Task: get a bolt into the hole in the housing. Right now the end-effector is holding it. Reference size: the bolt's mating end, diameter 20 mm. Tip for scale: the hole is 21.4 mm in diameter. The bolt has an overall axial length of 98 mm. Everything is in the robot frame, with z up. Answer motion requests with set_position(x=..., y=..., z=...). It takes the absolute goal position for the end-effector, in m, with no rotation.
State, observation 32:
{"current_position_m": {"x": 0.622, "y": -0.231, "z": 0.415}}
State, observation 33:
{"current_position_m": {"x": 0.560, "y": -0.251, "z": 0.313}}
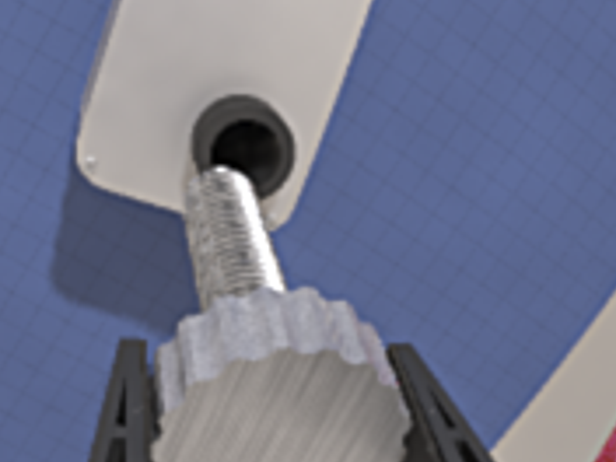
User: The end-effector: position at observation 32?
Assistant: {"x": 0.622, "y": -0.231, "z": 0.415}
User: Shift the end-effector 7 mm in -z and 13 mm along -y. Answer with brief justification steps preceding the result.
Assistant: Now at {"x": 0.560, "y": -0.251, "z": 0.313}
Move by {"x": 0.000, "y": -0.013, "z": -0.007}
x: 0.560 + 0.000 = 0.560
y: -0.251 - 0.013 = -0.264
z: 0.313 - 0.007 = 0.306
So: set_position(x=0.560, y=-0.264, z=0.306)
